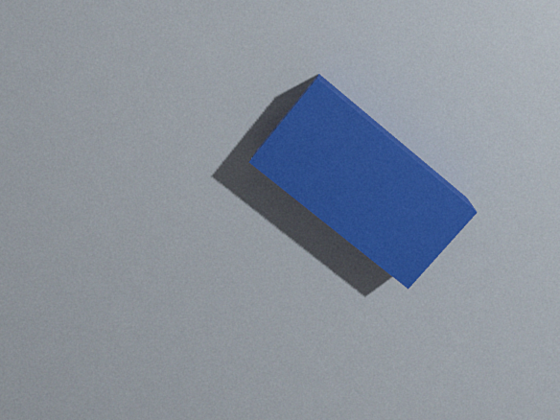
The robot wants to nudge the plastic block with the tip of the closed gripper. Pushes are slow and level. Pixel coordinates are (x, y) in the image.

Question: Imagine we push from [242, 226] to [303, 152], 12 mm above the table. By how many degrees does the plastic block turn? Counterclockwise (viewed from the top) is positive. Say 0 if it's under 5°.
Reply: -21
